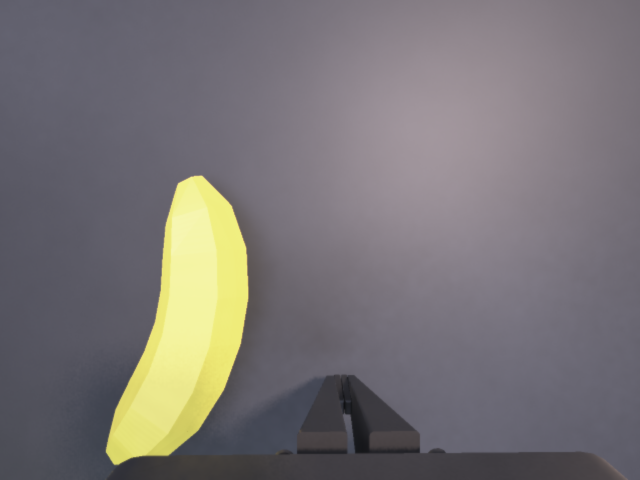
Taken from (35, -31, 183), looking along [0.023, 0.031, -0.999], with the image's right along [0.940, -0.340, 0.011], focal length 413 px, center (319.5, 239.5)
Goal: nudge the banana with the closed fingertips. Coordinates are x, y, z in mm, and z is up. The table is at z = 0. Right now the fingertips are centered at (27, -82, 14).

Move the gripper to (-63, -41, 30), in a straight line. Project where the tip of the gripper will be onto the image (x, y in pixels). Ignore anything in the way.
(71, 372)

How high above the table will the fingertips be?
30 mm

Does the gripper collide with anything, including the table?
Yes
